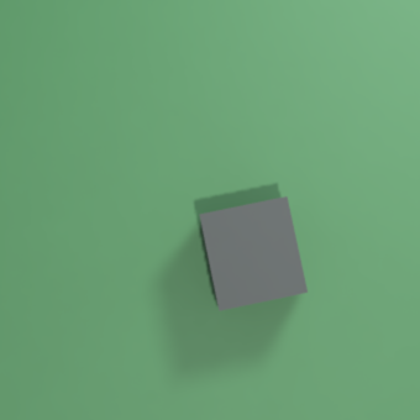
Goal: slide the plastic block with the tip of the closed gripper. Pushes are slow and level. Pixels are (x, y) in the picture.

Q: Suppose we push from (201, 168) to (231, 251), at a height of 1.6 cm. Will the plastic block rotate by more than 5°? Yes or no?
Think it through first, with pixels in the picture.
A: In the picture, it goes mostly down.
The center of mass is at (252, 254).
The push's line passes left of the center of mass.
Pushing down, left of the center of mass, turns it counterclockwise.
Answer: Yes
